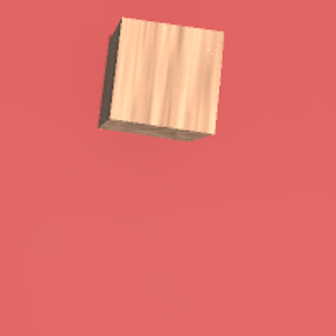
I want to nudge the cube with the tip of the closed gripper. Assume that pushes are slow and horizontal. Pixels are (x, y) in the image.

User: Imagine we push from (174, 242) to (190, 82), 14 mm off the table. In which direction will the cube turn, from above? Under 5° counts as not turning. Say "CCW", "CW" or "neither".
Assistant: CCW

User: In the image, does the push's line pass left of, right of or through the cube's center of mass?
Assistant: Right of it

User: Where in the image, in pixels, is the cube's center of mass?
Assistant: (157, 82)

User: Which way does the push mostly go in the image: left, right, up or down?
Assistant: up
